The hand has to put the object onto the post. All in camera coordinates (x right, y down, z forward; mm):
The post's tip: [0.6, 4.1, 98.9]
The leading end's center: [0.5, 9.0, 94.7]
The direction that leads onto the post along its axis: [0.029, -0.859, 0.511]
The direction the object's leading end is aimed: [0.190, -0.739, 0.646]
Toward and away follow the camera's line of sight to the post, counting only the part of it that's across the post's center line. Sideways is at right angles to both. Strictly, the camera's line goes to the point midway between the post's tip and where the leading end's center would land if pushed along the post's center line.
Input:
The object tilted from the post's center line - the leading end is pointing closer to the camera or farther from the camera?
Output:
farther
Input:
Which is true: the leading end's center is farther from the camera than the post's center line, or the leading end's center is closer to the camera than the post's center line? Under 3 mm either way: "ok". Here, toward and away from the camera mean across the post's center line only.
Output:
ok
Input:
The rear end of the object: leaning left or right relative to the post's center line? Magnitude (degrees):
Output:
left, 9 degrees
